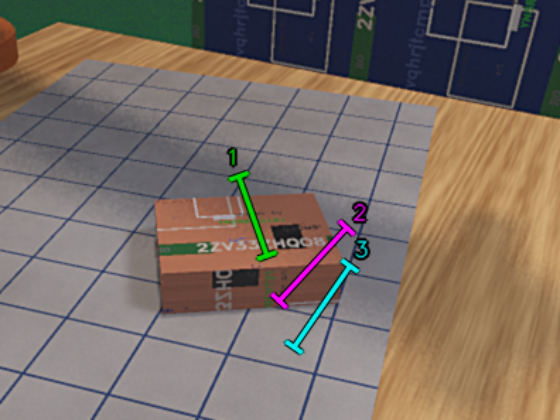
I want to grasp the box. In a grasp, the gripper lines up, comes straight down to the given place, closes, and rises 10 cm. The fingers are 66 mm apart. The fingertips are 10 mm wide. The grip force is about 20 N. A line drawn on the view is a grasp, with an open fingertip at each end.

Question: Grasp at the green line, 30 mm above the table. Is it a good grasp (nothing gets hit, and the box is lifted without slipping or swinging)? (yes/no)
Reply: no
